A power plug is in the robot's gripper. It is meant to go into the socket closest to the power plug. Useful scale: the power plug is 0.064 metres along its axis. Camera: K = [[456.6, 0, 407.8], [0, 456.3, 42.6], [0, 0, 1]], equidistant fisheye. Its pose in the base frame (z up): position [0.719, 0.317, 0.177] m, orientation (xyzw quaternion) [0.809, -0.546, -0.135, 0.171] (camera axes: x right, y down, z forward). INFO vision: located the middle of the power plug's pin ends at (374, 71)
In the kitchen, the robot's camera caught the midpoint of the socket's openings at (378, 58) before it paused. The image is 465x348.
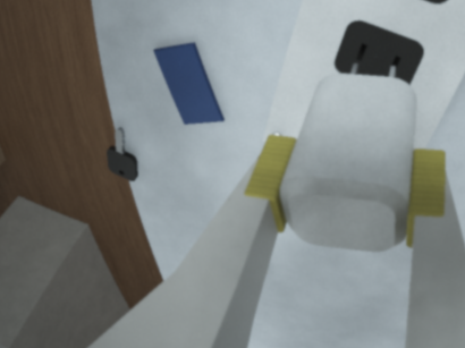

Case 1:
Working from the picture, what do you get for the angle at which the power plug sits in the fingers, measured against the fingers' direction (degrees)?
0
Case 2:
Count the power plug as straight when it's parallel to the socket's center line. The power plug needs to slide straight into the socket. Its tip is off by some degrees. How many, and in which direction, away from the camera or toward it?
7 degrees, toward the camera.
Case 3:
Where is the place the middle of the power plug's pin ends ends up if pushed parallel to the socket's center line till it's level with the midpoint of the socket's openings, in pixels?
(376, 61)
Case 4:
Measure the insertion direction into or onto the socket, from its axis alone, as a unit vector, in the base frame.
[0.00, 0.00, -1.00]
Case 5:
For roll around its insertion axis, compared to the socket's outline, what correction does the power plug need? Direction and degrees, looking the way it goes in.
Clockwise 19°
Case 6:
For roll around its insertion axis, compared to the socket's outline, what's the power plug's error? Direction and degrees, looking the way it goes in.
Counterclockwise 19°
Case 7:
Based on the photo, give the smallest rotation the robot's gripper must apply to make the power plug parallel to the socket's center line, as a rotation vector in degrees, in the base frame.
[-1, 7, 0]
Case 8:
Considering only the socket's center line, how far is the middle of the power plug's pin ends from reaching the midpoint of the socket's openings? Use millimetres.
7.8 mm
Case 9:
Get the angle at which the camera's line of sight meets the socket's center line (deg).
28
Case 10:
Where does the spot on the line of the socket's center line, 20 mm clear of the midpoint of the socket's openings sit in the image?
(372, 87)
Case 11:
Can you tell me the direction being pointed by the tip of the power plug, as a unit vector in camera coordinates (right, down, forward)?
[0.06, -0.52, 0.85]
